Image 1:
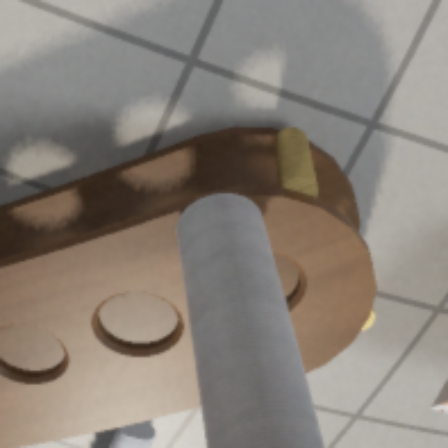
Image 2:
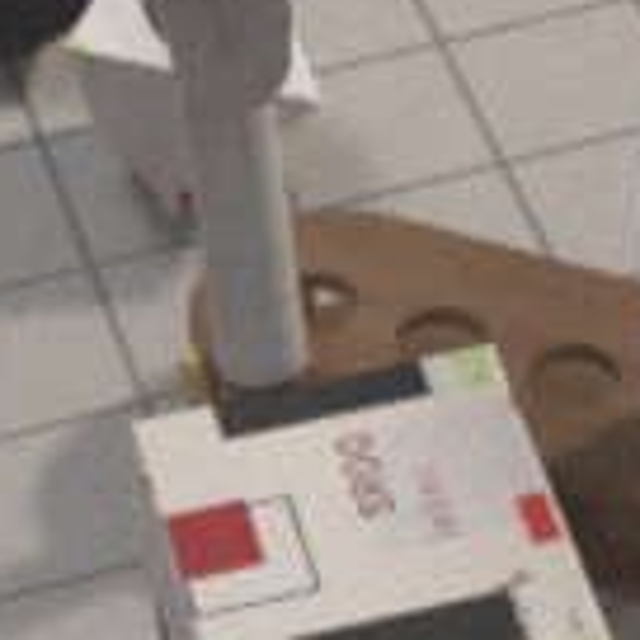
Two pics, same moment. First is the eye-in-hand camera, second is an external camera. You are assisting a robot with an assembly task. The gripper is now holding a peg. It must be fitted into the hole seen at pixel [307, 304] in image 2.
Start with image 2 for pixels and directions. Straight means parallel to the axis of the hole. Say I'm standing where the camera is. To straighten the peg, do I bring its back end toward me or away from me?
Toward
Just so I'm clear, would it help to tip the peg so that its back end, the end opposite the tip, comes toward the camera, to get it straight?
Yes
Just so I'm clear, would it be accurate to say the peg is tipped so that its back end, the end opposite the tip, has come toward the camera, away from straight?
No
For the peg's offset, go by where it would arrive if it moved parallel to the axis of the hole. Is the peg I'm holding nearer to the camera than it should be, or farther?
It's nearer than it should be.
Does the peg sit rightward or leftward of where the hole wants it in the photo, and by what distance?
Leftward, 6.4 mm
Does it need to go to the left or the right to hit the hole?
right
